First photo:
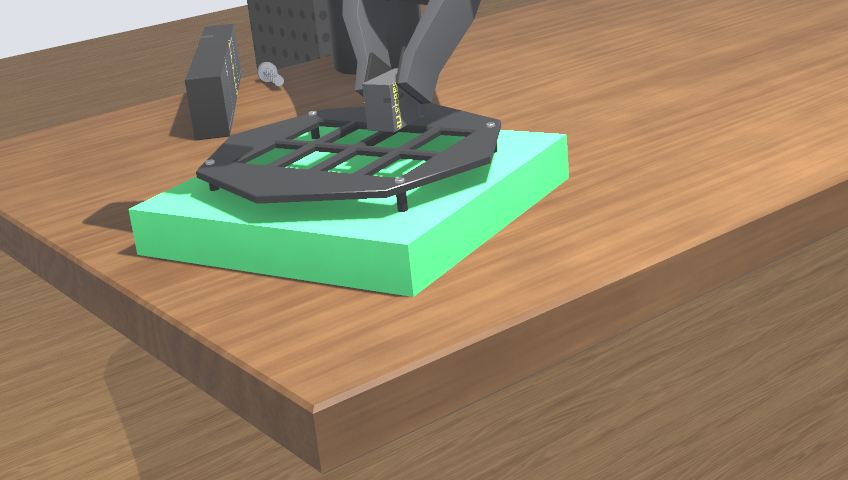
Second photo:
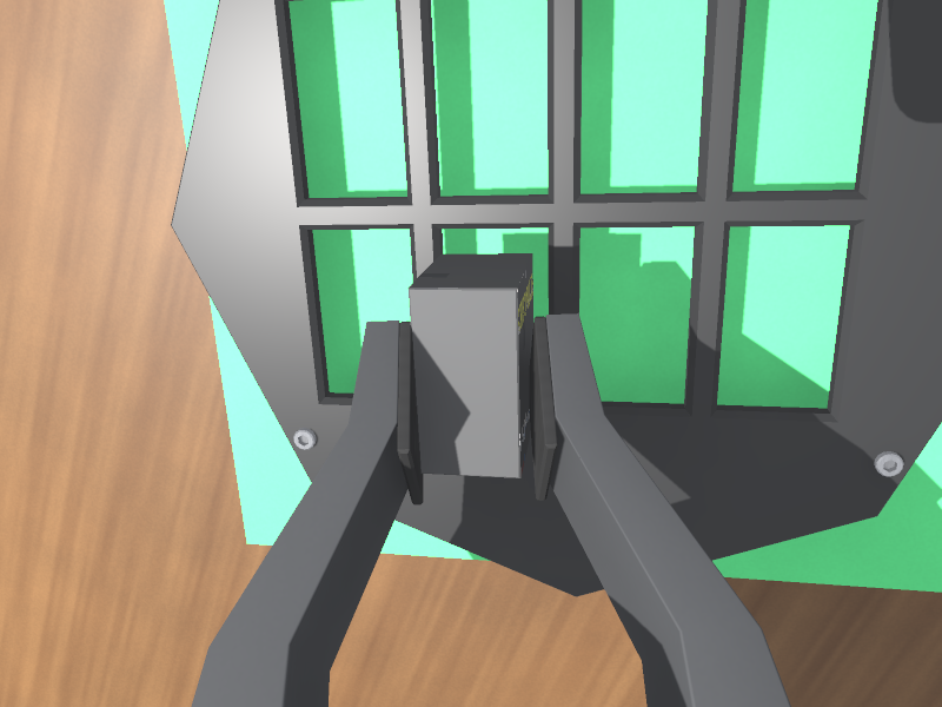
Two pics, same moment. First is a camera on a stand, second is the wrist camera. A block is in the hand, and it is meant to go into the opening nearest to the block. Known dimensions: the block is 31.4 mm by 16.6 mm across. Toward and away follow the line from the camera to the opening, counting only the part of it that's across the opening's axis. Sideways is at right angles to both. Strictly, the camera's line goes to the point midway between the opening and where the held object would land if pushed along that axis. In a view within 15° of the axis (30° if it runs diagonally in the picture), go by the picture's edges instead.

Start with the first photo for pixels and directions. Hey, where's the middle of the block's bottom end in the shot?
[396, 122]
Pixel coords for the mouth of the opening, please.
[397, 135]
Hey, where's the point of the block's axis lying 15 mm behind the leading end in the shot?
[393, 95]
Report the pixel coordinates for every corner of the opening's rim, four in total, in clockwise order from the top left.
[362, 144], [398, 125], [430, 127], [396, 147]
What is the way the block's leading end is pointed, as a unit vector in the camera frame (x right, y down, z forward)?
[0.10, 0.93, 0.36]
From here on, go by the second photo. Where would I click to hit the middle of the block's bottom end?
[489, 336]
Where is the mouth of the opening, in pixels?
[494, 320]
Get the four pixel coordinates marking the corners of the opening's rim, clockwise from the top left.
[437, 230], [547, 229], [548, 406], [446, 403]
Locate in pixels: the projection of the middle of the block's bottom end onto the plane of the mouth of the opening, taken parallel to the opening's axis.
[494, 325]
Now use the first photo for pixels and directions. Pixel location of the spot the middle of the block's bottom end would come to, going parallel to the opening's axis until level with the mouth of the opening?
[398, 135]
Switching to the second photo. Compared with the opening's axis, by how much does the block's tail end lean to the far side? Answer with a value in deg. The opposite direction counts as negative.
0.0
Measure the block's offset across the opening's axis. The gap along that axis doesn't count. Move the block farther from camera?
No
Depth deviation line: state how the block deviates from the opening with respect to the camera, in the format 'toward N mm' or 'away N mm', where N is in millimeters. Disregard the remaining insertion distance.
away 1 mm
